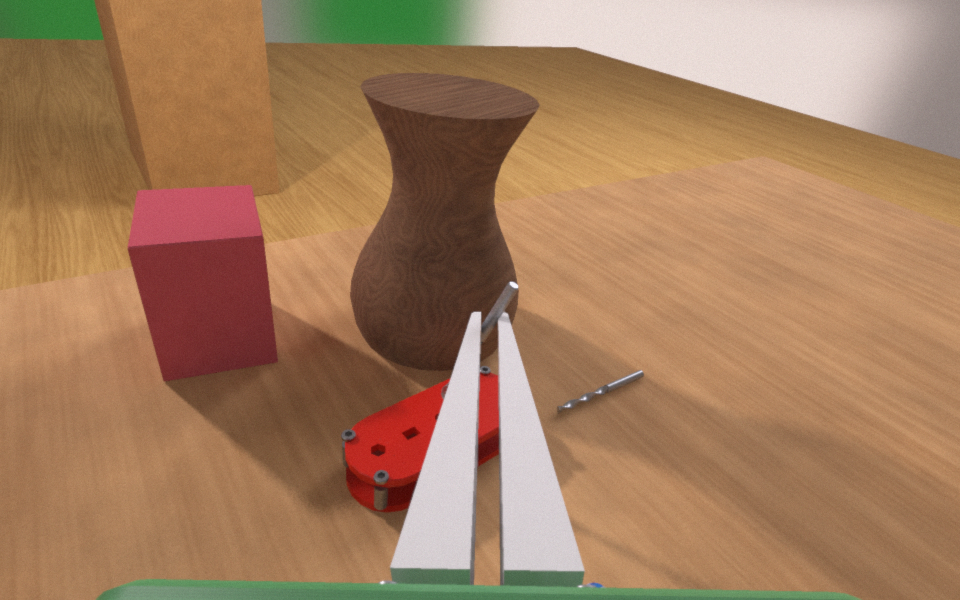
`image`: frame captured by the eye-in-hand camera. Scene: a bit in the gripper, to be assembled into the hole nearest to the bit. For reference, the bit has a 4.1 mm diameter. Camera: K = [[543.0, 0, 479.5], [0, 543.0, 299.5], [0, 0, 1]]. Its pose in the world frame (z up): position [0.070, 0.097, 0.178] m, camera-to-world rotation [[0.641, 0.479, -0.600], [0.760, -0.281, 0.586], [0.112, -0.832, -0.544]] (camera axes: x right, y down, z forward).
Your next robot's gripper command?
Tilt the bit's tail end 20.3 degrees to the left, pivoting on its lower end. Shift the bit 1.0 mm nearer to the camera. Then slide it straight in.
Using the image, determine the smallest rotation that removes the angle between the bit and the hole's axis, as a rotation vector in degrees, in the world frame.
[15, -14, 0]
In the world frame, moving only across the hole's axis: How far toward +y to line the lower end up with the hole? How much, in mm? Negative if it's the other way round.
-0.6
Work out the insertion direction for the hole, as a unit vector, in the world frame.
[0.00, 0.00, -1.00]
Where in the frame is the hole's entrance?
[441, 417]
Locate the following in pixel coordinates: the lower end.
[443, 395]
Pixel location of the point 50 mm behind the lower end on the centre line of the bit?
[503, 301]
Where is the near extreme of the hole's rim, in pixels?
[441, 422]
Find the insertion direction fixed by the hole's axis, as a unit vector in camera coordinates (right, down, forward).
[-0.11, 0.83, 0.54]
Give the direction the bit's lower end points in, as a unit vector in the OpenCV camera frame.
[-0.45, 0.74, 0.50]
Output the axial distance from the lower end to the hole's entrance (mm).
11.0 mm
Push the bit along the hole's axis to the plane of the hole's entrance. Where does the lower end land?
[441, 415]
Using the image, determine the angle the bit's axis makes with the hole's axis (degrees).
20.3 degrees
